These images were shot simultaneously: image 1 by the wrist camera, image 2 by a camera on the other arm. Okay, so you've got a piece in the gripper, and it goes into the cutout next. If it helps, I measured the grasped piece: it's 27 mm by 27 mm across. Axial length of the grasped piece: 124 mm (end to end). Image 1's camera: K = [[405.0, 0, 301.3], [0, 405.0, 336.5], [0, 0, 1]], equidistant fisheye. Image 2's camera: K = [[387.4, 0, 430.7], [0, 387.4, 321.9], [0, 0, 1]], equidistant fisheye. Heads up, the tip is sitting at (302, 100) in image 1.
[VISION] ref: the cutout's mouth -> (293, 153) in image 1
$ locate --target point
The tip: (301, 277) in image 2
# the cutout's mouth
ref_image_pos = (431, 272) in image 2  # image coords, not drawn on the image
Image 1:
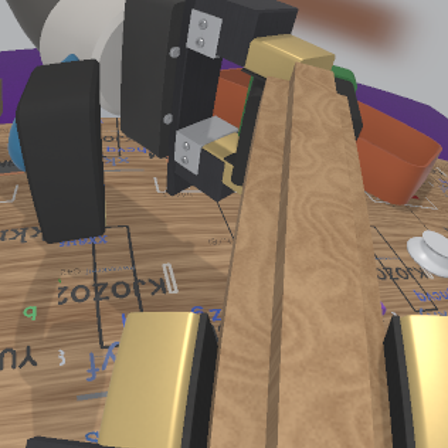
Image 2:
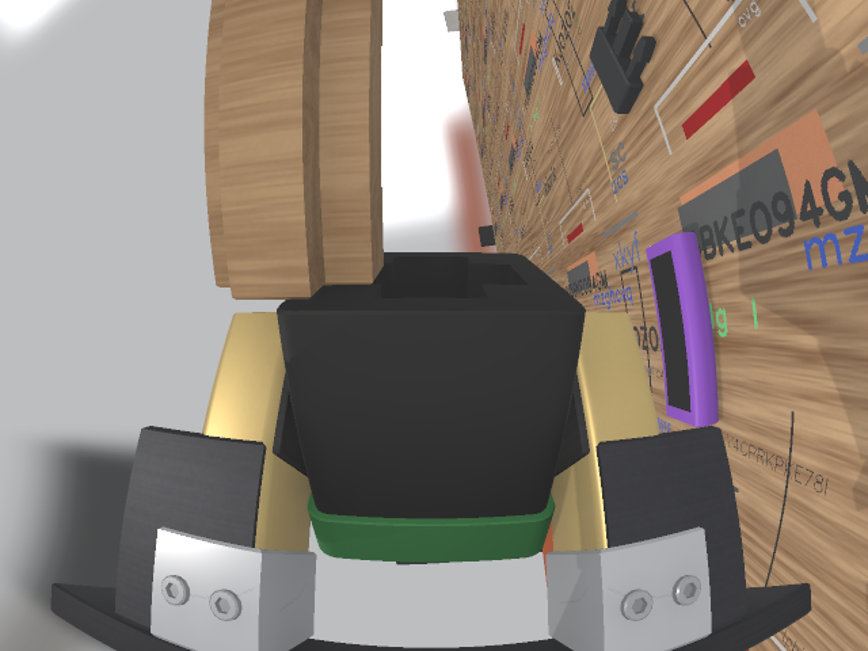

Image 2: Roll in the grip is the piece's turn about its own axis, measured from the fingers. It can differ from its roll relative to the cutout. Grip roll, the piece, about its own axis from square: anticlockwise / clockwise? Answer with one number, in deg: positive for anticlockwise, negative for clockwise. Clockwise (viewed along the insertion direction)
-16
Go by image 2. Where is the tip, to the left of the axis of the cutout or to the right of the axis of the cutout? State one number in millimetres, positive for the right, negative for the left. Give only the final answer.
-22.2
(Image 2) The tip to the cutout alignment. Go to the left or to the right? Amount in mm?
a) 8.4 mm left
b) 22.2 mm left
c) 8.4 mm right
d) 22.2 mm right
d
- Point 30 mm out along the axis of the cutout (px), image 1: (290, 203)
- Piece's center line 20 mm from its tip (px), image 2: (294, 158)
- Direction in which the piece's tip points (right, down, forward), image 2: [0.00, 0.94, 0.35]
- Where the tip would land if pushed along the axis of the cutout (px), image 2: (301, 277)
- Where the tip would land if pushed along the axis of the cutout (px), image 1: (302, 100)
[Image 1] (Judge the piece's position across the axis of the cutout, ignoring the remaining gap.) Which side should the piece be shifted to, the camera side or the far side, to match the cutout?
The far side, 22.1 mm.
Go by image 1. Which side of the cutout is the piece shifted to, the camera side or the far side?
The camera side, 22.1 mm.
